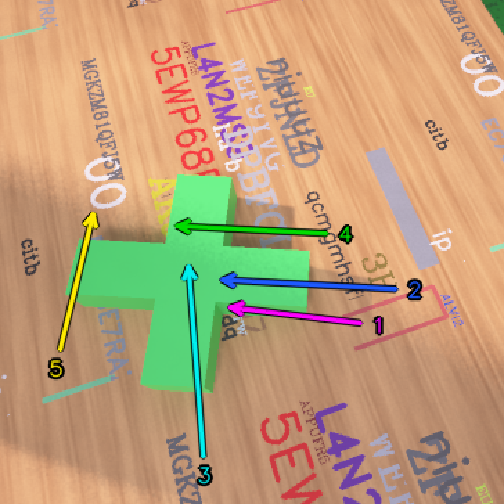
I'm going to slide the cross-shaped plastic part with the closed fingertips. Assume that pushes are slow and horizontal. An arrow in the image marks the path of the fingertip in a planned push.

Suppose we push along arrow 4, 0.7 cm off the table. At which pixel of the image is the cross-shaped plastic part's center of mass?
[194, 279]

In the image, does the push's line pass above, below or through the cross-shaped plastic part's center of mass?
Above it

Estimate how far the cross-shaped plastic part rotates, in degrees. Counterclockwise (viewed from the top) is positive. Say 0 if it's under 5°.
28
